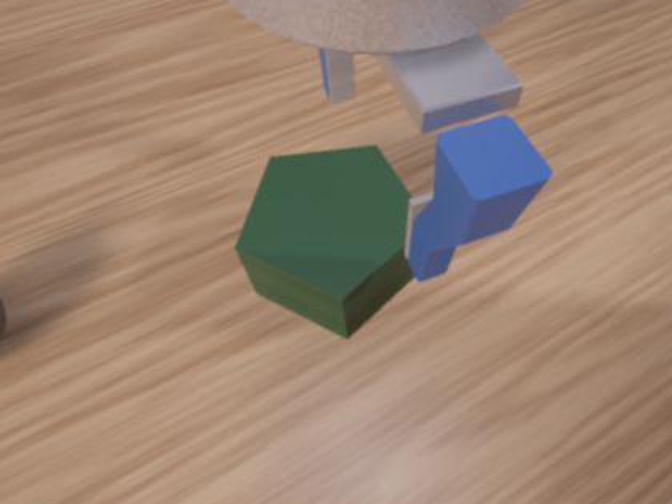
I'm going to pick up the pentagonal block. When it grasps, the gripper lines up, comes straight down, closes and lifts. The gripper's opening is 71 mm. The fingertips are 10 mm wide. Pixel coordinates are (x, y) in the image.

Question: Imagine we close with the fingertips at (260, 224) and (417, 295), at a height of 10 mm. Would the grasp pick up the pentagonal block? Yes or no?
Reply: Yes
